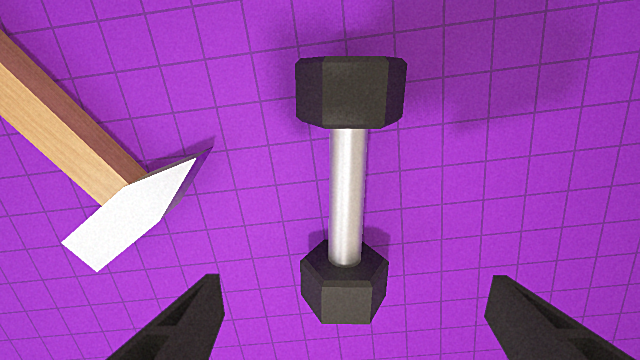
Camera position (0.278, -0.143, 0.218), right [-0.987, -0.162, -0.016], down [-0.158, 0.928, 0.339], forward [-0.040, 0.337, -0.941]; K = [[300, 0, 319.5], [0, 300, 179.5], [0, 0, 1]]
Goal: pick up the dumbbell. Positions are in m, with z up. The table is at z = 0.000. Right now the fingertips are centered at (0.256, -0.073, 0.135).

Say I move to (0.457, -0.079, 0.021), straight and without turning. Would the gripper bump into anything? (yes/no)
no
